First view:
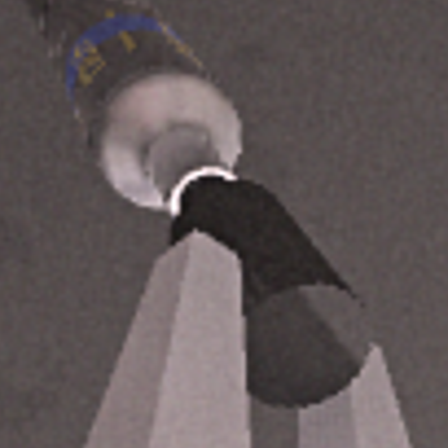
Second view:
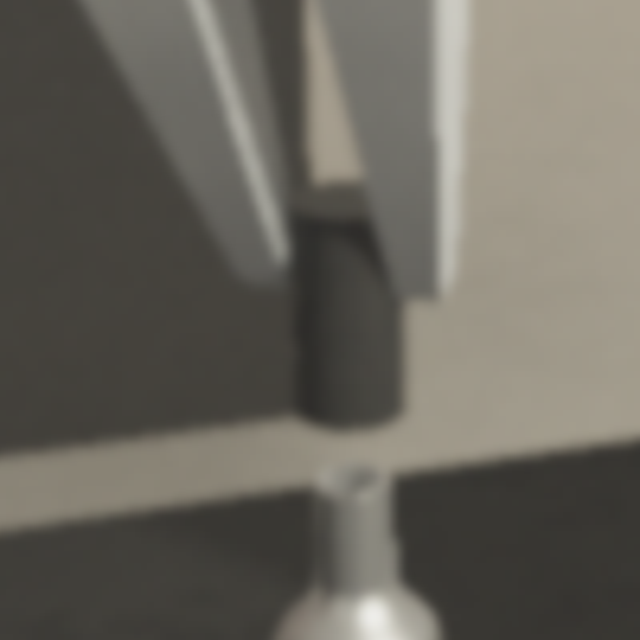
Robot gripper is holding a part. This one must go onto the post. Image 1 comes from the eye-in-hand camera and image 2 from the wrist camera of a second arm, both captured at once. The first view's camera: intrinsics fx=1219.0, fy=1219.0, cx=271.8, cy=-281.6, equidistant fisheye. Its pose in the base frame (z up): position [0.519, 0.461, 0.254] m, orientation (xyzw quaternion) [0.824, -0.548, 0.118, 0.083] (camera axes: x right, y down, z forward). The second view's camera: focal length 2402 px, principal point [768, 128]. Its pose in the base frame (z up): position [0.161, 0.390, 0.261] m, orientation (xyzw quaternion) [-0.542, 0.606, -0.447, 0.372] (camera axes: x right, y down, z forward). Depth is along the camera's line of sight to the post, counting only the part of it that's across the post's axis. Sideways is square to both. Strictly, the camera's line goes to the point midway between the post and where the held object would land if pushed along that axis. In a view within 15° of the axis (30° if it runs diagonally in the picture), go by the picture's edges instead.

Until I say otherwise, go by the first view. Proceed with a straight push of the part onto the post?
Yes. It's lined up and straight, so guide it straight on.
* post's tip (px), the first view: [207, 202]
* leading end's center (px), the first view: [227, 233]
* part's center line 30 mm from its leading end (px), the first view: [299, 341]
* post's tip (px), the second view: [353, 478]
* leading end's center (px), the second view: [351, 409]
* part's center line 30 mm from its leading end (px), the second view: [346, 209]
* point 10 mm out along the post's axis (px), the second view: [351, 414]
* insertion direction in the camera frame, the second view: [-0.03, 0.95, 0.32]
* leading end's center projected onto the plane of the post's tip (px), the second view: [353, 477]
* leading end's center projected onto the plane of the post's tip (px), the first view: [208, 202]
